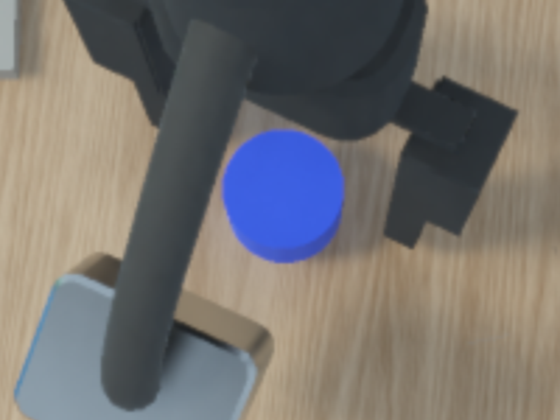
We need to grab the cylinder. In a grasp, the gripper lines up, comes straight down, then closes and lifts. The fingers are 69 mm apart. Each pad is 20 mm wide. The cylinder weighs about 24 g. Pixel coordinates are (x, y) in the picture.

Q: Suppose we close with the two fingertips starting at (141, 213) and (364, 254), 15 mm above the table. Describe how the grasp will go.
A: It's held firmly, and lifts cleanly.
